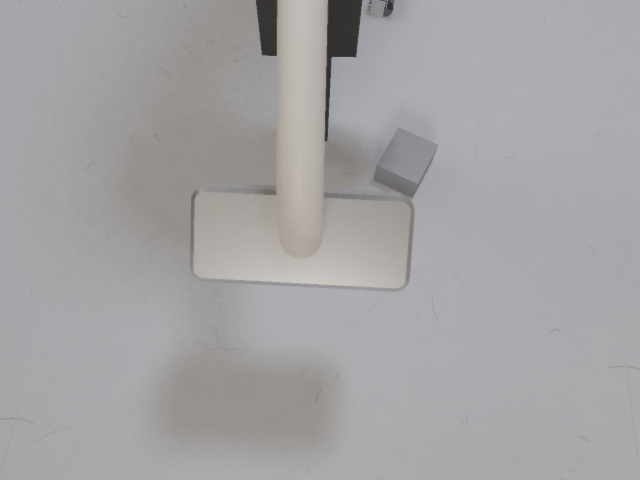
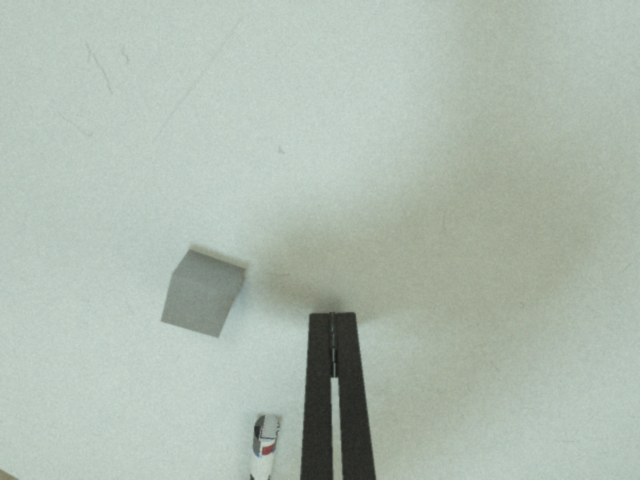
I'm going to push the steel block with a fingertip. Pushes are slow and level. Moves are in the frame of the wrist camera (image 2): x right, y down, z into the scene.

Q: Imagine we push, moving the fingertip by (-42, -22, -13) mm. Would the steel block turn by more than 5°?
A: Yes.
